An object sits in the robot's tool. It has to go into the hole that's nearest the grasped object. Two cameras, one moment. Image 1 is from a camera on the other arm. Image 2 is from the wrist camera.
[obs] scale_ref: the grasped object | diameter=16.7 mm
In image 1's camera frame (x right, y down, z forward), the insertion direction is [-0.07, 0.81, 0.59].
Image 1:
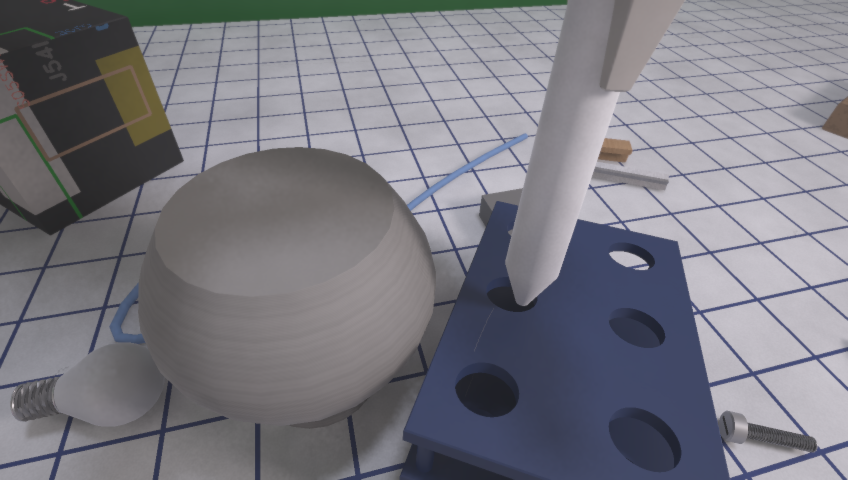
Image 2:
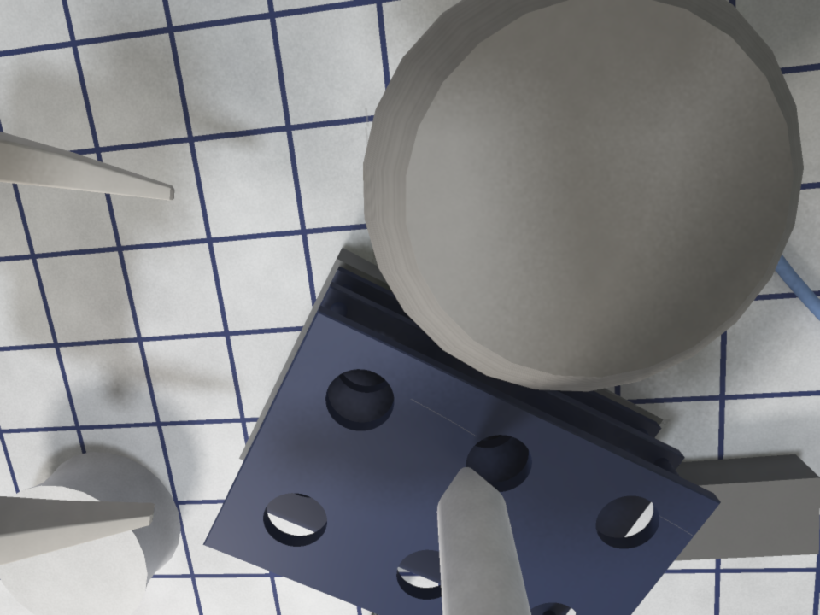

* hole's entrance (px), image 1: [511, 293]
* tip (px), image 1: [521, 301]
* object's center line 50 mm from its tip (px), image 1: [561, 165]
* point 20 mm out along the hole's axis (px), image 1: [522, 248]
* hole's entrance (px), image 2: [499, 464]
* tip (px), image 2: [466, 473]
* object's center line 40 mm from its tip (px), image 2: [483, 592]
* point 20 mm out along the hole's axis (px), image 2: [510, 510]
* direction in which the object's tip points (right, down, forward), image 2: [0.00, -0.32, 0.95]
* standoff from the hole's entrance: 5.3 mm
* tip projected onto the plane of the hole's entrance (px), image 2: [464, 462]
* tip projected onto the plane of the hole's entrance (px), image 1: [518, 312]
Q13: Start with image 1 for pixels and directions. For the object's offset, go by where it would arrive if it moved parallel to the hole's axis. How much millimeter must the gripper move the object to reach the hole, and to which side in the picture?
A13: 3.9 mm to the left
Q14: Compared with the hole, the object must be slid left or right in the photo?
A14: Left
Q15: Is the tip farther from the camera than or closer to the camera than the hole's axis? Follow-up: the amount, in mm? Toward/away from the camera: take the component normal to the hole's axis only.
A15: closer, 8.6 mm
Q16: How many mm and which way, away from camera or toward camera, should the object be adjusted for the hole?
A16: 8.6 mm away from the camera.
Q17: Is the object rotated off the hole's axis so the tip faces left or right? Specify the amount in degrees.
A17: left, 1°
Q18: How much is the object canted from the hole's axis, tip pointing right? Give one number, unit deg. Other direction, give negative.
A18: -1
